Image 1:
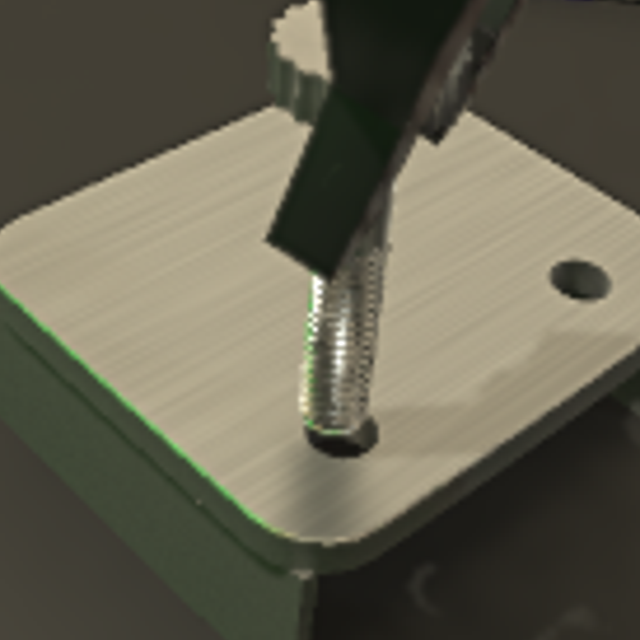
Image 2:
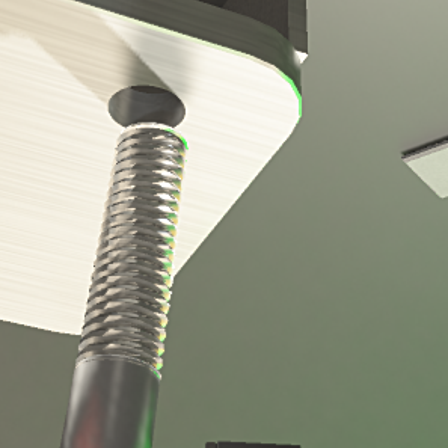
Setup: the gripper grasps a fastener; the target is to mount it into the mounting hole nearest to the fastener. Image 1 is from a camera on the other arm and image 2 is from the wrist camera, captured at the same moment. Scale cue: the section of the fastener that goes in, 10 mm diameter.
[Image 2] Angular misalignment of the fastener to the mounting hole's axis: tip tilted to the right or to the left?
Right
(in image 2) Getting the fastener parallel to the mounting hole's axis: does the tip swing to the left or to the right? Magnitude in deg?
2.2° left
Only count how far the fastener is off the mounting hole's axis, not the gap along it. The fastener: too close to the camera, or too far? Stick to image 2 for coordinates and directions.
Too far
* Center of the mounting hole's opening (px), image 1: (342, 431)
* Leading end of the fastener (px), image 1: (332, 412)
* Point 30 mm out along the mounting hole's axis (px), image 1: (362, 269)
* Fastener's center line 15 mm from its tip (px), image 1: (342, 330)
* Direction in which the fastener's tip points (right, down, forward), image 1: [-0.03, 0.81, 0.58]
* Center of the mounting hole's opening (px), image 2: (146, 109)
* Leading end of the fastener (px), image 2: (153, 141)
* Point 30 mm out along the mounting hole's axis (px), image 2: (121, 323)
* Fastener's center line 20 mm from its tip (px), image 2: (131, 283)
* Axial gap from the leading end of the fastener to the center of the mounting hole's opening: 4.3 mm
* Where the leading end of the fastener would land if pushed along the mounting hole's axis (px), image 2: (156, 115)
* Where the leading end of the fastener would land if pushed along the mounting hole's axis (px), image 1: (330, 434)
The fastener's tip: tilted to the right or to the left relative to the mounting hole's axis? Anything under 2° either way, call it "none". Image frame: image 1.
none
